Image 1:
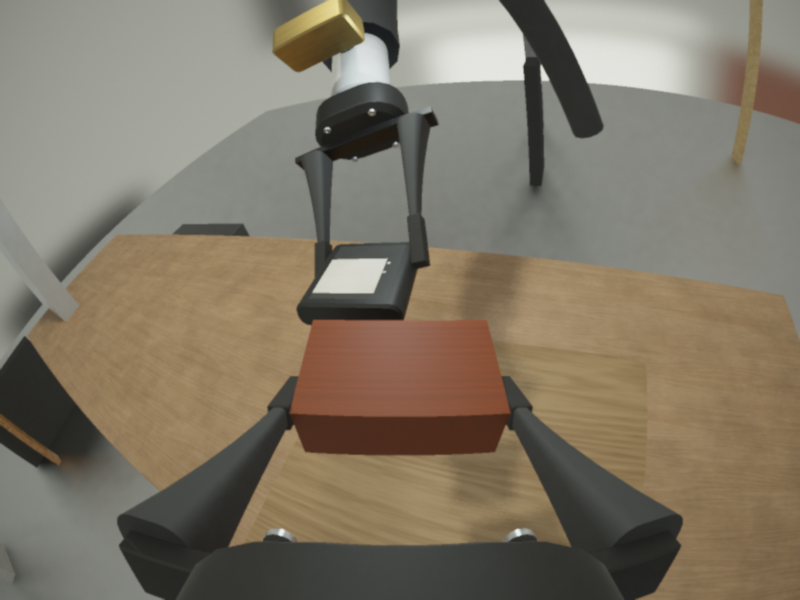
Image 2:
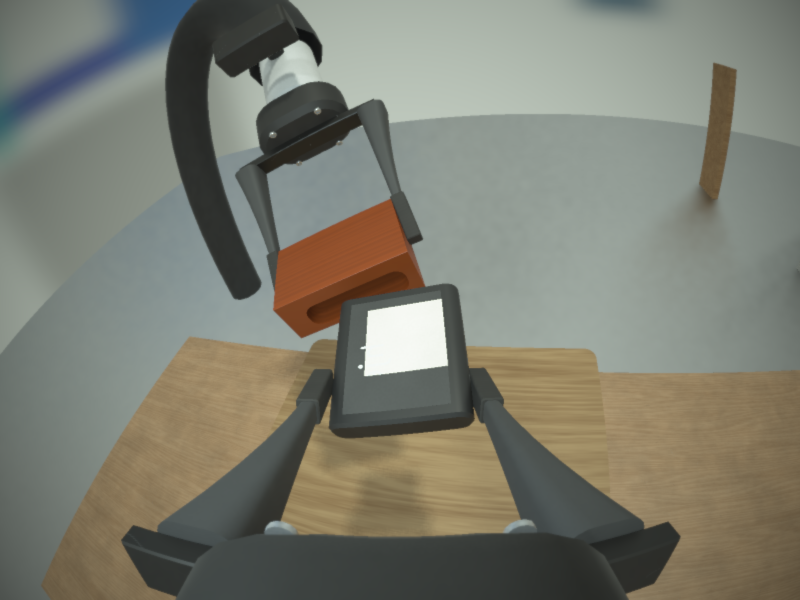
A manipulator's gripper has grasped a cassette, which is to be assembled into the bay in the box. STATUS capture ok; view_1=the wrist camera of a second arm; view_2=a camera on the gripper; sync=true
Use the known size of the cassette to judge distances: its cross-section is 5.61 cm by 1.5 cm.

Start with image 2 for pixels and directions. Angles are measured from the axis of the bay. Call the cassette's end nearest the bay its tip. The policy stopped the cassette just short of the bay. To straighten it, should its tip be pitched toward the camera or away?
Its tip should be pitched away from the camera.
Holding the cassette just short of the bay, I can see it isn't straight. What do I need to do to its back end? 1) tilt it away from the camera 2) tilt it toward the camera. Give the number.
2
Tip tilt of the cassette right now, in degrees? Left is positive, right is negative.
-10°
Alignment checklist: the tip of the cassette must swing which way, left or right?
left
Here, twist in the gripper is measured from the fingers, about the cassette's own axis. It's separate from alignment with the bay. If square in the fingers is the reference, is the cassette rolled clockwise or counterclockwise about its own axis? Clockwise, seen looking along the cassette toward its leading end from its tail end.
Counterclockwise
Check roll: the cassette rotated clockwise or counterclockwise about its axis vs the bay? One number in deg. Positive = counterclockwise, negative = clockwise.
-7
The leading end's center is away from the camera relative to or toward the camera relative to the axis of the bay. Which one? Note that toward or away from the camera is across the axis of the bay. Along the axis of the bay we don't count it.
Toward
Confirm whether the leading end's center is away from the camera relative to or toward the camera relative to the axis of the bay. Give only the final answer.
Toward
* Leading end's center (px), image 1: [346, 317]
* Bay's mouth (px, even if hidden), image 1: [392, 346]
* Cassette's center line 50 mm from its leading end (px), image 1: [371, 263]
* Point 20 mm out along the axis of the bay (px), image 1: [393, 318]
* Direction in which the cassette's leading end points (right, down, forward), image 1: [-0.18, 0.60, -0.78]
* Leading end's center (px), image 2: [399, 299]
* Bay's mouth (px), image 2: [356, 299]
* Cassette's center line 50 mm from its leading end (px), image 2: [399, 397]
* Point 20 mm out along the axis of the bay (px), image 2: [360, 328]
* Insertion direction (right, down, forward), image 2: [-0.18, -0.71, 0.68]
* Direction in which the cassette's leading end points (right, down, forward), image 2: [-0.01, -0.76, 0.65]
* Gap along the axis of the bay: 16.0 mm
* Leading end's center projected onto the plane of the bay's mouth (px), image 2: [393, 277]
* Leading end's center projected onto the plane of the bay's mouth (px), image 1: [342, 339]
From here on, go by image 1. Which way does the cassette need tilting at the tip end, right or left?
Right
